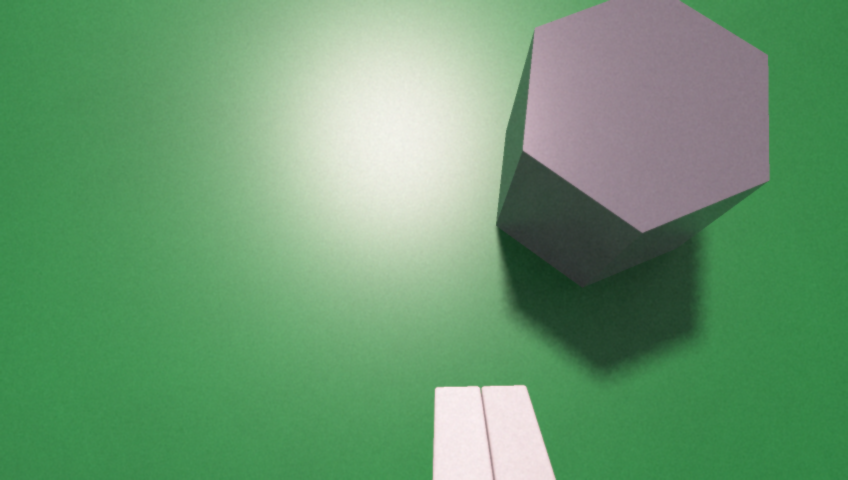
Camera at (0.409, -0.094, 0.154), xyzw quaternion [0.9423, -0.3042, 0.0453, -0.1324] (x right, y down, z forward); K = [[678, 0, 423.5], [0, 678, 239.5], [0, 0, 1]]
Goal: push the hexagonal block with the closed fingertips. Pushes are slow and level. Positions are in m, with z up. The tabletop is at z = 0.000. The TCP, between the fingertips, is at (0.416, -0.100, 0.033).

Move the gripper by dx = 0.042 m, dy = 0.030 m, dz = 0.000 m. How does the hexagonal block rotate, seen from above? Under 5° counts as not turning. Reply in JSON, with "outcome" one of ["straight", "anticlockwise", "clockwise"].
{"outcome": "clockwise"}

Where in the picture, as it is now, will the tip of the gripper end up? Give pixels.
(558, 170)

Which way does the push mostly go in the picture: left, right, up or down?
up

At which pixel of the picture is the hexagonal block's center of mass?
(614, 151)

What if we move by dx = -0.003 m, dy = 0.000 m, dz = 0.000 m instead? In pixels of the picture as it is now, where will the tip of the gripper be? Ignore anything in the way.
(462, 450)

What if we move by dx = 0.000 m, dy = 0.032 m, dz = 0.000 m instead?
(373, 289)
